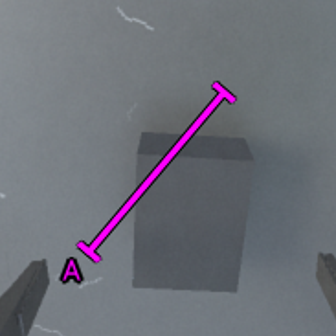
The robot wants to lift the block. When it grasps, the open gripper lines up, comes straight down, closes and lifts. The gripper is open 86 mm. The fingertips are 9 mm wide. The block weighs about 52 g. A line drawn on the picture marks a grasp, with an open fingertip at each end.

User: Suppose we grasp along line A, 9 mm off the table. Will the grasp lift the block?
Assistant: No
